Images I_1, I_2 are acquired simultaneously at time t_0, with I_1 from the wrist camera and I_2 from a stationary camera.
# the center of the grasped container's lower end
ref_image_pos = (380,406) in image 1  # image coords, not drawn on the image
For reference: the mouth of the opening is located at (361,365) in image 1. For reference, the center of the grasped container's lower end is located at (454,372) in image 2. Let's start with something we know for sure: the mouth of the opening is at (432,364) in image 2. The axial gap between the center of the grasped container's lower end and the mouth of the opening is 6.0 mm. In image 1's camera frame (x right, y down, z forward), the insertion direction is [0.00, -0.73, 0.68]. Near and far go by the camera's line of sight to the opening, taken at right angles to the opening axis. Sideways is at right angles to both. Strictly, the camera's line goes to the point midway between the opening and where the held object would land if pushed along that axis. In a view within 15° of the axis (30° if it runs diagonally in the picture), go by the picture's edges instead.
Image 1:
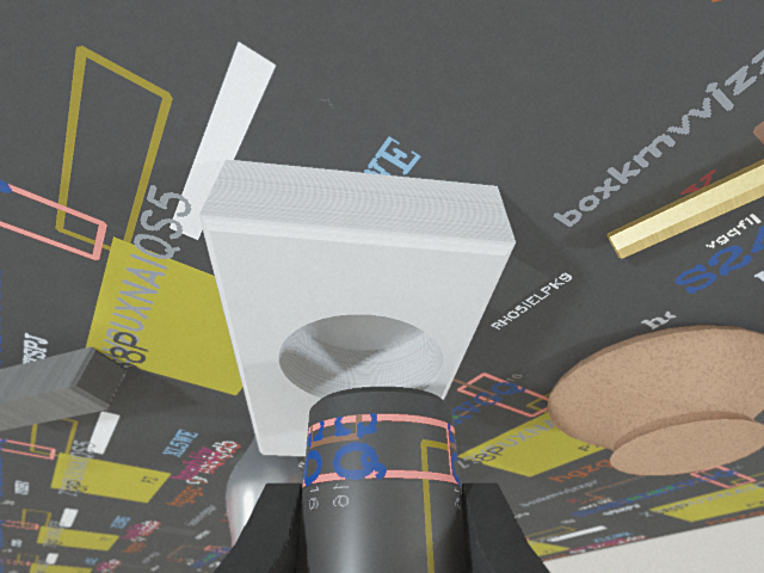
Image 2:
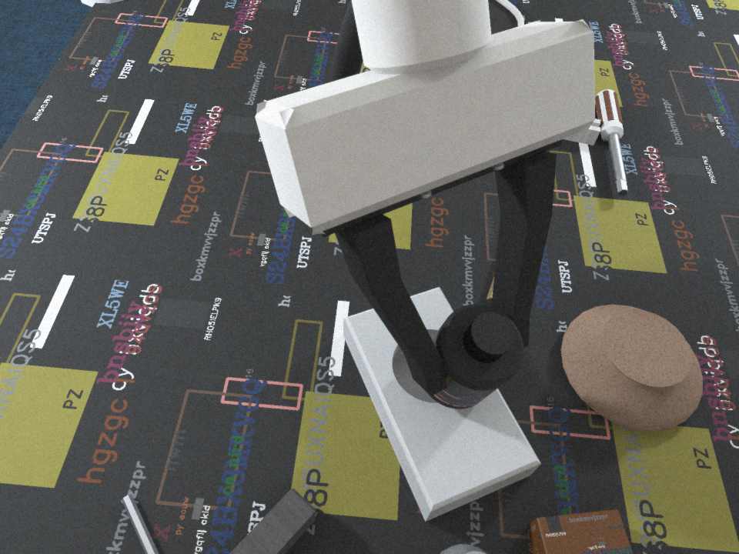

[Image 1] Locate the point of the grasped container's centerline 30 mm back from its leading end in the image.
(381,532)
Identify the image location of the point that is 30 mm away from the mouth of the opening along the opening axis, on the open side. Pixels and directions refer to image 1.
(356,484)
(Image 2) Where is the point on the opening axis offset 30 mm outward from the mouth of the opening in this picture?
(441,337)
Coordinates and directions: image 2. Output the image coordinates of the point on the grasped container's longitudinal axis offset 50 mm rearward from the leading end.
(485,340)
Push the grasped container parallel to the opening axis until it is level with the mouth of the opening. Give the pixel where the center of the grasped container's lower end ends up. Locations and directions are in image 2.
(452,377)
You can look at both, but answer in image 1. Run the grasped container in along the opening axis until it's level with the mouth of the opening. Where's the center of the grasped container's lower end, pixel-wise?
(380,387)
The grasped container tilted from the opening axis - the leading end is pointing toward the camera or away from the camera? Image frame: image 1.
Toward
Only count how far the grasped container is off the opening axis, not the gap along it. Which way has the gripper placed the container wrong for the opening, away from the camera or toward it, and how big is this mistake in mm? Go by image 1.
Away from the camera, 11.2 mm.
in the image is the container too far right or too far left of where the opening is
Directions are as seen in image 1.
too far right
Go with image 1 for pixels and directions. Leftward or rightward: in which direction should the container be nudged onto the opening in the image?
Leftward
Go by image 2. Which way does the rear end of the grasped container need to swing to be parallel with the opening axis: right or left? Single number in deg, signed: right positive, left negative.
-9
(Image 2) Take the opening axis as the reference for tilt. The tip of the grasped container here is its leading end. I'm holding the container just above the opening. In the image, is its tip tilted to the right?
No
